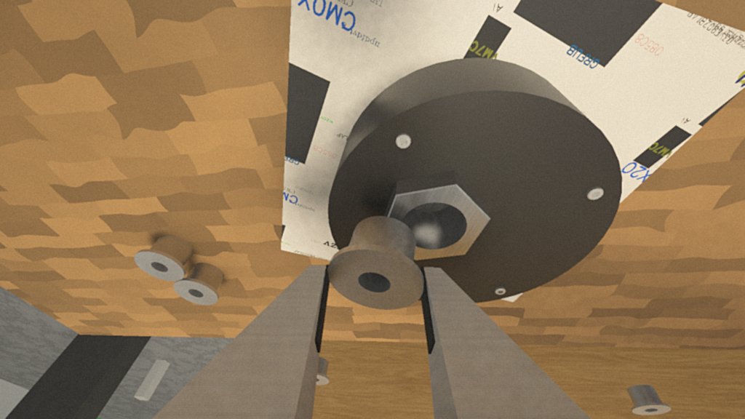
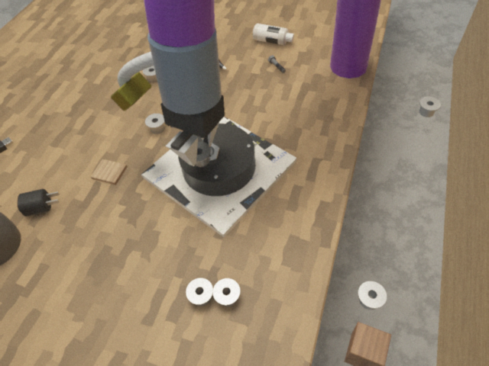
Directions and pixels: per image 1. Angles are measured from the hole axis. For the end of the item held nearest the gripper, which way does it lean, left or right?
left

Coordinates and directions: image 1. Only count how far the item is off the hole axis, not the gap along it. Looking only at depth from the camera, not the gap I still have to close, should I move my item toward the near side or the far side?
Toward the near side.

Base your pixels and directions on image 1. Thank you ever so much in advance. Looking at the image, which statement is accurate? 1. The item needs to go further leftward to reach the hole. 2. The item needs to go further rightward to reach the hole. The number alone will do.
2
